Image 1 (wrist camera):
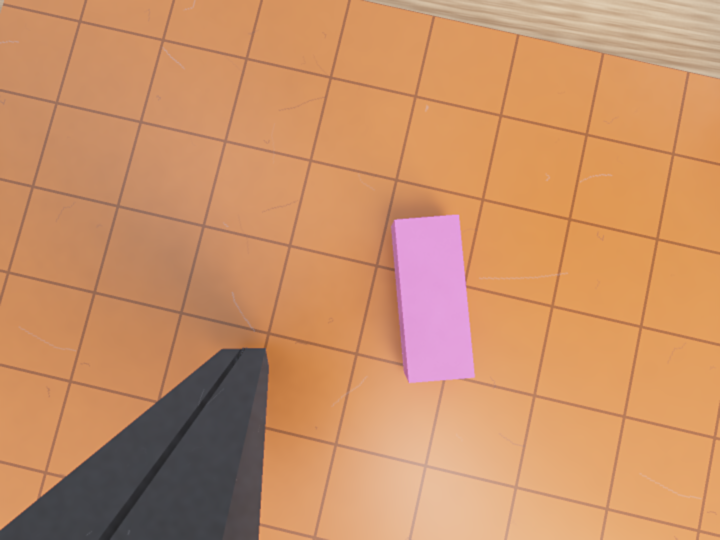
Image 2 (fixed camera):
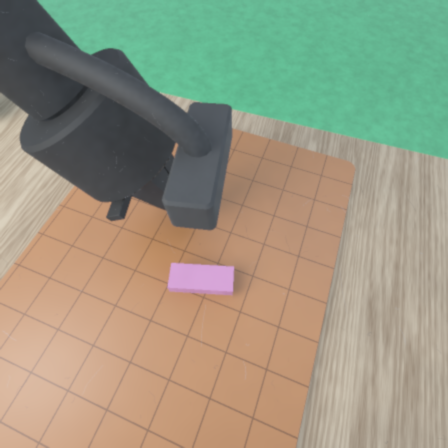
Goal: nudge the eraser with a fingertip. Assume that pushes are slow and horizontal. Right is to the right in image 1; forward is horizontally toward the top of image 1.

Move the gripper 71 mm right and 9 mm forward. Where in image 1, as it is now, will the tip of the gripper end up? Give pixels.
(448, 329)

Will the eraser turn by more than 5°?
Yes.

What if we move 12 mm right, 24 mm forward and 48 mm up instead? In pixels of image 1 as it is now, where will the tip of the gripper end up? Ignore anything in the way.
(221, 286)
